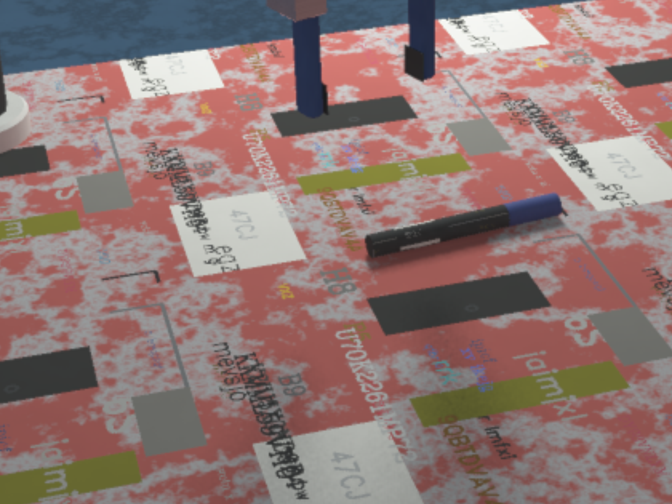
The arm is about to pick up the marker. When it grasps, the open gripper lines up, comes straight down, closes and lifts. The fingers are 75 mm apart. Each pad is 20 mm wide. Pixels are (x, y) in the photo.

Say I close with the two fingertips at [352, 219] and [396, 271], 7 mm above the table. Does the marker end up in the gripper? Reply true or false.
true
